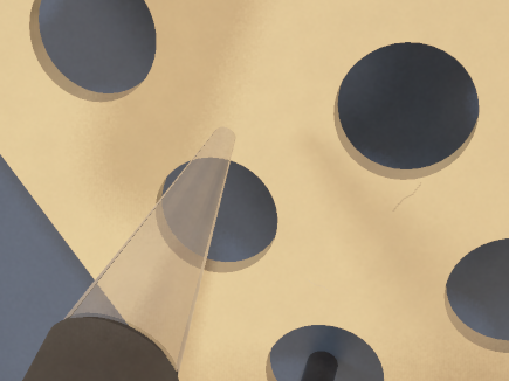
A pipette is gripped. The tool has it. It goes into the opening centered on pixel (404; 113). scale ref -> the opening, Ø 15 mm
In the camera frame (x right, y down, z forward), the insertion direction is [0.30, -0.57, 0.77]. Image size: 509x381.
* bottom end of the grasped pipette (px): (225, 135)
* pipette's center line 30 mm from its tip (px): (116, 356)
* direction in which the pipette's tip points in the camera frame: [0.36, -0.78, 0.51]
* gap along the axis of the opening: 10 mm
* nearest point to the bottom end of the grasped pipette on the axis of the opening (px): (395, 147)
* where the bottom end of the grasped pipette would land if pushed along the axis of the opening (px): (245, 103)
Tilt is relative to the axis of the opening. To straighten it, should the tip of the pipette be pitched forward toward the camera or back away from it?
The tip should be pitched back away from the camera.
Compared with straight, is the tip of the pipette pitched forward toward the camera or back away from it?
The tip is pitched forward toward the camera.
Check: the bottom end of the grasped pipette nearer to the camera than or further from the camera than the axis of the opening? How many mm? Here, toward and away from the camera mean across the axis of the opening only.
further, 6 mm
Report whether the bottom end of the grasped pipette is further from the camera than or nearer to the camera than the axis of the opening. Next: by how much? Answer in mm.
further, 6 mm
